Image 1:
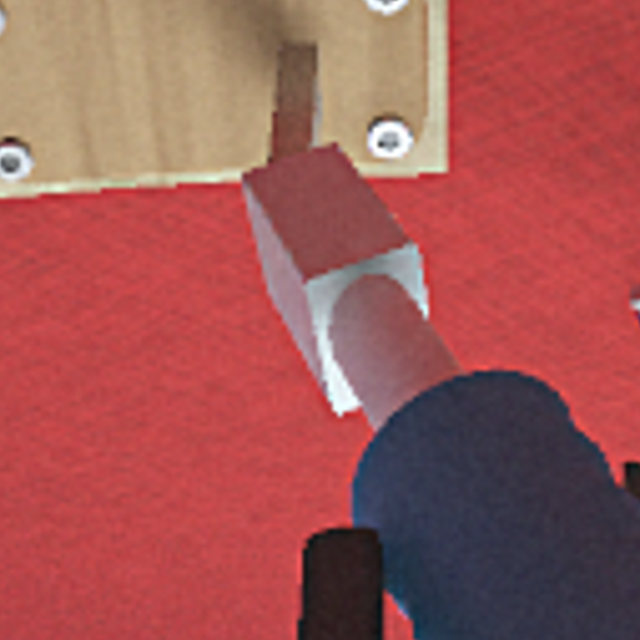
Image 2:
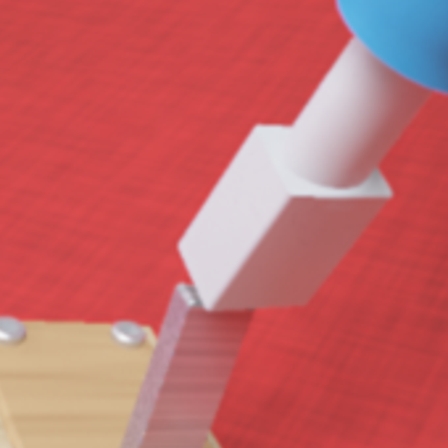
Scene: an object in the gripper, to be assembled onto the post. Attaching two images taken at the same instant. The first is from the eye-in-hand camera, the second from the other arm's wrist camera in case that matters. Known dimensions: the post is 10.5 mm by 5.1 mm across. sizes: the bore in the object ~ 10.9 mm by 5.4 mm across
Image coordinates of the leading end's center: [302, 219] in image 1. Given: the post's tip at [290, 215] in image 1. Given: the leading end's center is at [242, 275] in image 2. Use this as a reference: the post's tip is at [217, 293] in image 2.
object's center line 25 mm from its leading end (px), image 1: [379, 340]
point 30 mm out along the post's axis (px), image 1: [278, 377]
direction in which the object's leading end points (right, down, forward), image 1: [-0.36, -0.67, 0.65]
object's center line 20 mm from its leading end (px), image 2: [311, 179]
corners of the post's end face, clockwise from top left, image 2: [178, 282], [242, 286], [255, 304], [191, 301]
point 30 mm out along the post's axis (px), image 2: [287, 100]
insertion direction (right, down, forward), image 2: [-0.33, 0.88, 0.34]
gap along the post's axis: 4.1 mm
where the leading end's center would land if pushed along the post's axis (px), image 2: [233, 300]
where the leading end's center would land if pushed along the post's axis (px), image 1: [303, 200]
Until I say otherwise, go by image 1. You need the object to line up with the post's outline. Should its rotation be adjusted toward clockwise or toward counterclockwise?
It should be adjusted toward clockwise.
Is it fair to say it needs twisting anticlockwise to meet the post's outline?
No
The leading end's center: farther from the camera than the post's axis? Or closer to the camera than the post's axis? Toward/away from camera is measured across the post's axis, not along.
closer
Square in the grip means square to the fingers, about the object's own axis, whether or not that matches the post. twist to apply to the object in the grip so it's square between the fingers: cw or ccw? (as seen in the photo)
cw
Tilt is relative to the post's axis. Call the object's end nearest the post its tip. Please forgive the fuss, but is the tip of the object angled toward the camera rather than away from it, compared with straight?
No
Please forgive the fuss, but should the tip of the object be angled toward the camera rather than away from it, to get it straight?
Yes
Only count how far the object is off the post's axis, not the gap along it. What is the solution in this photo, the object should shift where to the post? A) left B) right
A
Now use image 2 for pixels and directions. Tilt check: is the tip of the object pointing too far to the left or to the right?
left
